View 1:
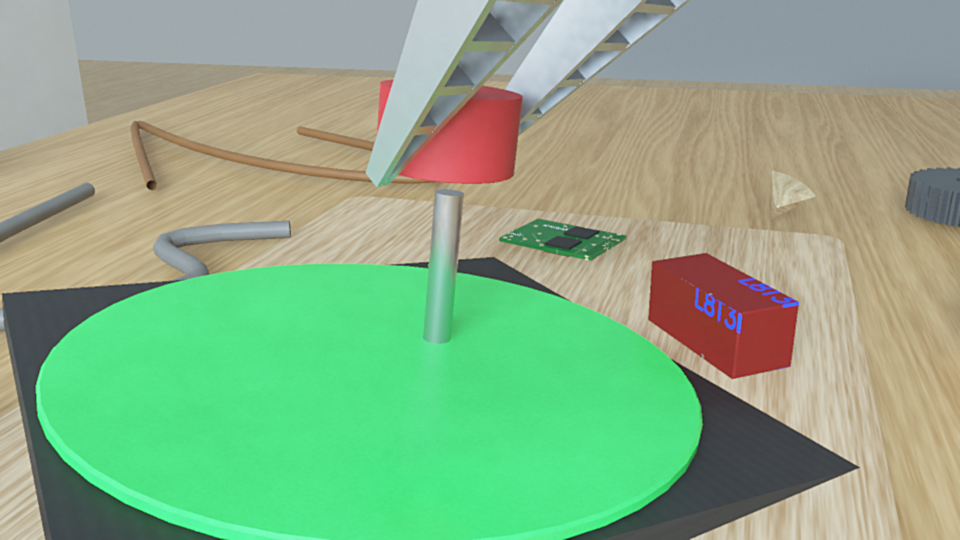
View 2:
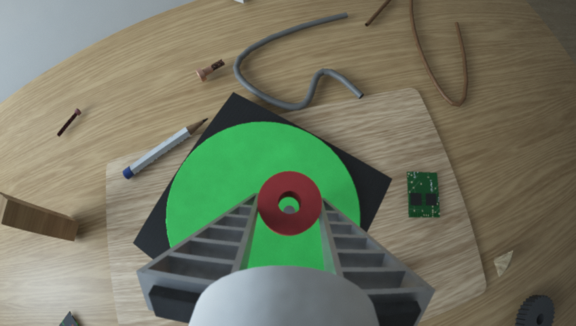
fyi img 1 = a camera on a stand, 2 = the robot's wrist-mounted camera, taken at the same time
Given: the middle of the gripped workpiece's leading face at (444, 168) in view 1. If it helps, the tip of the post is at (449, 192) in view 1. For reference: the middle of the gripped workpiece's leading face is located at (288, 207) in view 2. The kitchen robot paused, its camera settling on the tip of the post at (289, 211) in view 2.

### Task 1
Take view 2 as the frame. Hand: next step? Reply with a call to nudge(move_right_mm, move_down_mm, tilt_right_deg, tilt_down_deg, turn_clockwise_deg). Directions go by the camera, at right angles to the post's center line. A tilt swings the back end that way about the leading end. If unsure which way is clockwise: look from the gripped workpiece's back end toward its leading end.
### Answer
nudge(0.5, 1.7, 0, 0, 0)

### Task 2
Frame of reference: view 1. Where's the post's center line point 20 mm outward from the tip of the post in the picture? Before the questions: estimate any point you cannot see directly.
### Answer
(456, 112)

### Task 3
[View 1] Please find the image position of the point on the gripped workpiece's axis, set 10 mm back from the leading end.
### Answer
(448, 128)

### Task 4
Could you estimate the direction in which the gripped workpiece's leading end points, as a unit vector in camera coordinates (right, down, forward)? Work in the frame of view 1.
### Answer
[-0.10, 0.95, 0.30]

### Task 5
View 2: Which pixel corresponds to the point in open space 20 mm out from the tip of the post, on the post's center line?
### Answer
(290, 206)

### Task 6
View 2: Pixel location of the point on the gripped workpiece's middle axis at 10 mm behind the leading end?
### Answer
(289, 204)

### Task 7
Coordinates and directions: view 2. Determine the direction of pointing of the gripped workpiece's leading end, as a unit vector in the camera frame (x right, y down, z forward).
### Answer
[-0.03, 0.29, 0.96]

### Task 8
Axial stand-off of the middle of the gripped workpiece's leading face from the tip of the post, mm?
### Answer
6 mm

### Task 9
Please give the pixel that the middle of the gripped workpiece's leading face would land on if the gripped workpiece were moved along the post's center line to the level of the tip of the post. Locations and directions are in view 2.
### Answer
(288, 208)

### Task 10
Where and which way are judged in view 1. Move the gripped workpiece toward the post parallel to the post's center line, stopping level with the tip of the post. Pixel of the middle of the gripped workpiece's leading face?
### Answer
(442, 191)
